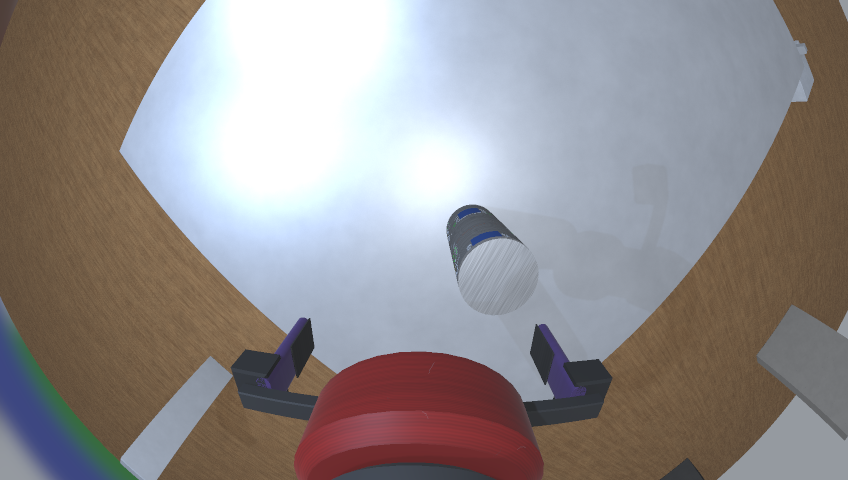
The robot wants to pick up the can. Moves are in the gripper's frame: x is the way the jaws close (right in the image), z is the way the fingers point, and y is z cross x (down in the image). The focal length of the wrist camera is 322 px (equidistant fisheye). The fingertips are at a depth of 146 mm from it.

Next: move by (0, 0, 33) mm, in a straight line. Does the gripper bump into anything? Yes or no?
No
